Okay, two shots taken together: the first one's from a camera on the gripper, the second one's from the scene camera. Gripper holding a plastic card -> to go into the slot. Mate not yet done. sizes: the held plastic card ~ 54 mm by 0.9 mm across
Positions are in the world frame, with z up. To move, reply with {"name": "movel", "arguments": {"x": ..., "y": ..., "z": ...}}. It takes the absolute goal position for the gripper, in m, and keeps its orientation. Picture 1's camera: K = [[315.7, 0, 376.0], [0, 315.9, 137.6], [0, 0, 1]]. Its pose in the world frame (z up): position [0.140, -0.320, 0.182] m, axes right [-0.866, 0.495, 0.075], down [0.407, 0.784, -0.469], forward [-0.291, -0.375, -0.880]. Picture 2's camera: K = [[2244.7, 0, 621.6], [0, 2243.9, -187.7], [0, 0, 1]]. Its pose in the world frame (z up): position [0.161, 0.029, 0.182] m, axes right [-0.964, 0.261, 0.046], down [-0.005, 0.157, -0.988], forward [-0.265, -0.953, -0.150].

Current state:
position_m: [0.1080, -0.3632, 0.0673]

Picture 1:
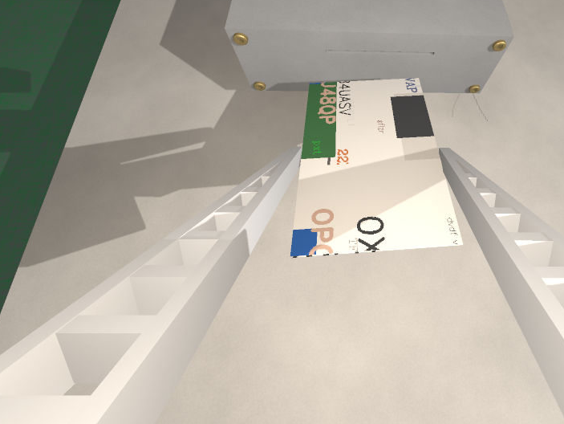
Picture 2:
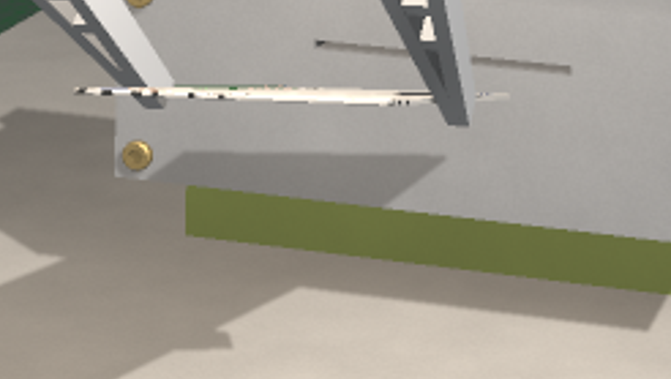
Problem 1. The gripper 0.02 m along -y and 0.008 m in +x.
{"name": "movel", "arguments": {"x": 0.1160, "y": -0.3832, "z": 0.0673}}
